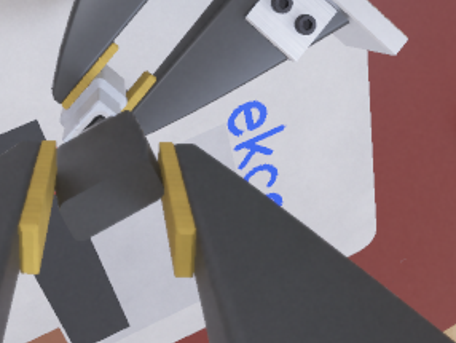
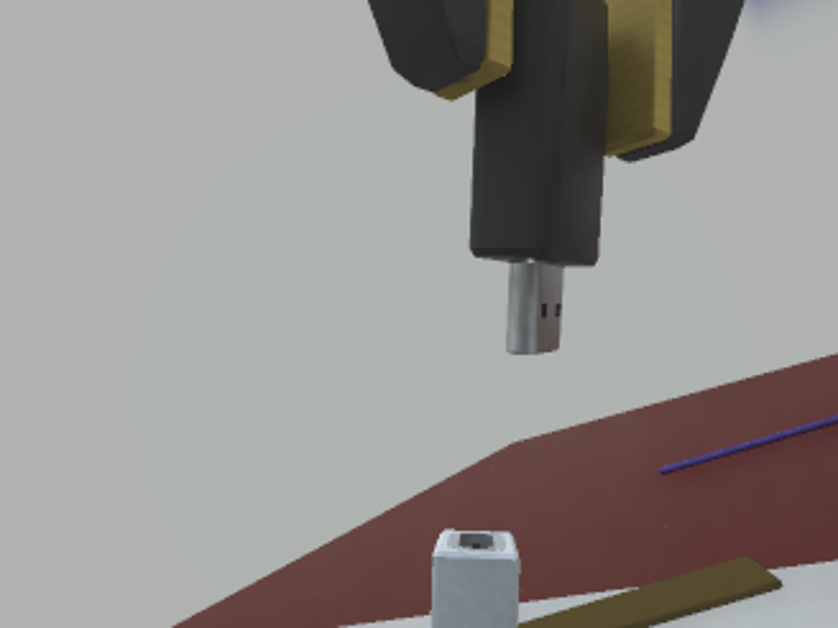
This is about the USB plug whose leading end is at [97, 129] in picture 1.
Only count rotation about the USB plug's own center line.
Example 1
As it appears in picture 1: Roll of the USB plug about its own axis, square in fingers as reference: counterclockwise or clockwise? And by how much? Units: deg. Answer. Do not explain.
Counterclockwise, 28.2°
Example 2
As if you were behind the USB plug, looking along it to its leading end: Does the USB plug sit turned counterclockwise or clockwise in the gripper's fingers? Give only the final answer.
Counterclockwise
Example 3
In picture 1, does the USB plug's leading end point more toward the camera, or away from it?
Away
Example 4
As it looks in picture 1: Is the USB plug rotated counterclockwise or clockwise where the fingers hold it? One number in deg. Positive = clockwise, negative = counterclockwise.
-28.2
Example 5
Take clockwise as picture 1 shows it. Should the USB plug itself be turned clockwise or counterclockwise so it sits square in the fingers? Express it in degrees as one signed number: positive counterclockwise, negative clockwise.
-28.2
